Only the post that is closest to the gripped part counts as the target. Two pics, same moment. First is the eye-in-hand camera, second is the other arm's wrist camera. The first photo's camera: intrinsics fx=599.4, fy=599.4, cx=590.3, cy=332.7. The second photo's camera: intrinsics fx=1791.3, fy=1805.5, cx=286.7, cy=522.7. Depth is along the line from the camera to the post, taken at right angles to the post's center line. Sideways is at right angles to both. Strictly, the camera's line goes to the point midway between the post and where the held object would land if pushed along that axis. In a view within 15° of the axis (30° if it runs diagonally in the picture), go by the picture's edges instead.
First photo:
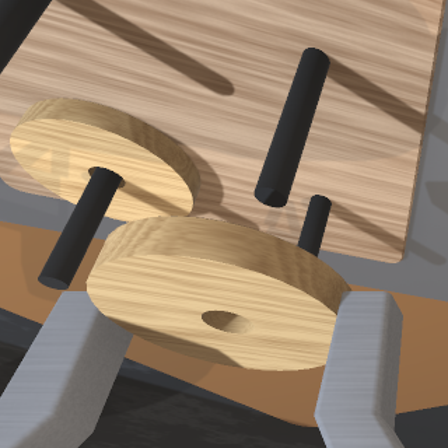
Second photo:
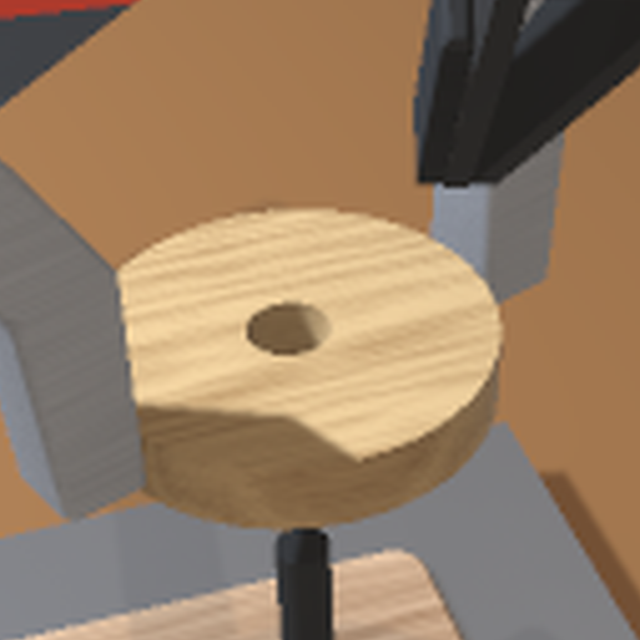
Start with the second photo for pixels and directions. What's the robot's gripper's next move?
It's lined up and straight, so guide it straight on.
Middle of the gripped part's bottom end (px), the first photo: [240, 286]
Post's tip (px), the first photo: [270, 197]
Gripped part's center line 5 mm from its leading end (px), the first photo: [233, 308]
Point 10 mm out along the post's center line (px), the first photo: [258, 234]
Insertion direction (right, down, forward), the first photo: [0.00, -0.88, 0.48]
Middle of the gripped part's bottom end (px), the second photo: [292, 390]
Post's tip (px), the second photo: [302, 545]
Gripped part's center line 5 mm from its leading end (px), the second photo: [290, 352]
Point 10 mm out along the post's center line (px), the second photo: [298, 480]
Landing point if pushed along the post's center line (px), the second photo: [301, 545]
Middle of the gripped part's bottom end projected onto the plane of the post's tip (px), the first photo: [269, 197]
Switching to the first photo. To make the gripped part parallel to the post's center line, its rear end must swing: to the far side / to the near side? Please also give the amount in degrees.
0.0°
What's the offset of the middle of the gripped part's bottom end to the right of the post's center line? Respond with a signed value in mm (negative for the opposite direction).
0
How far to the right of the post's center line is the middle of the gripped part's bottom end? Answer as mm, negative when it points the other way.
0
